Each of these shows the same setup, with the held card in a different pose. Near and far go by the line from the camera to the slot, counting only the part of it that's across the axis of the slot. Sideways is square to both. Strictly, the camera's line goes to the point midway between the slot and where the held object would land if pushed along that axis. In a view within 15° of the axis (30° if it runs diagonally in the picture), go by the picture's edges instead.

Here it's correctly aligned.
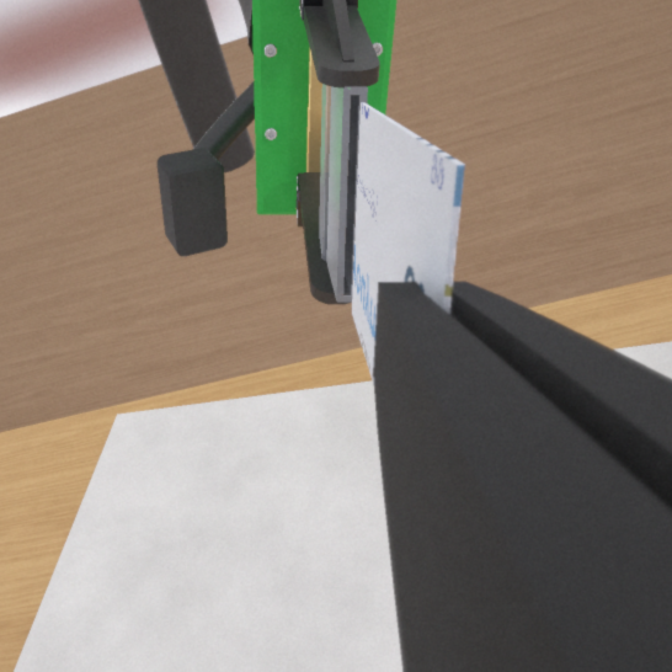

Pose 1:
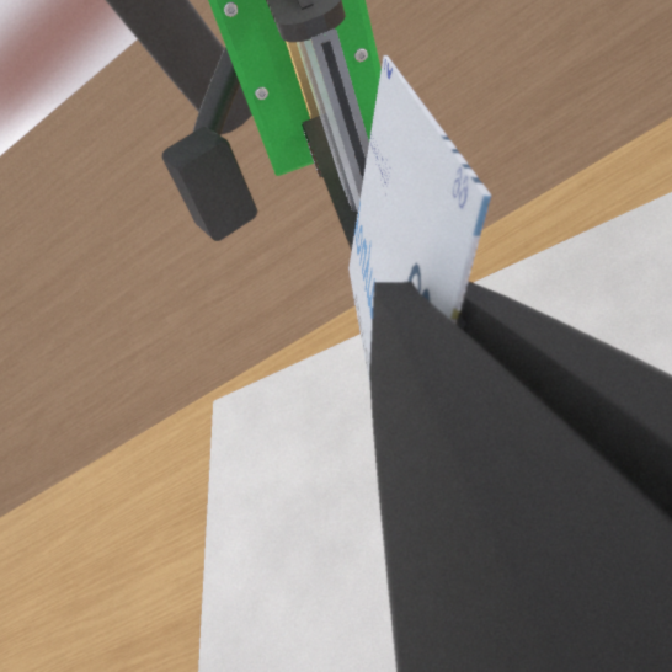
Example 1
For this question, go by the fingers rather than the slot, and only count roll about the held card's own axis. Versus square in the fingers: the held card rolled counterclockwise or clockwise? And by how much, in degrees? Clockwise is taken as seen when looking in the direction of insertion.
5° clockwise

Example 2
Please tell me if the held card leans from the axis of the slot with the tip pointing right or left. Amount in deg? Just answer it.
4° right

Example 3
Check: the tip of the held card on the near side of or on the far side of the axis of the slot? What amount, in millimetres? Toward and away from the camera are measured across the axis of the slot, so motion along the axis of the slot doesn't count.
3.0 mm to the far side

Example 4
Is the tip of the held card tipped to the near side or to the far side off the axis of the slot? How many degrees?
1° to the near side
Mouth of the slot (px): (358, 152)
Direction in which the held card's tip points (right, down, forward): [0.03, -0.51, 0.86]
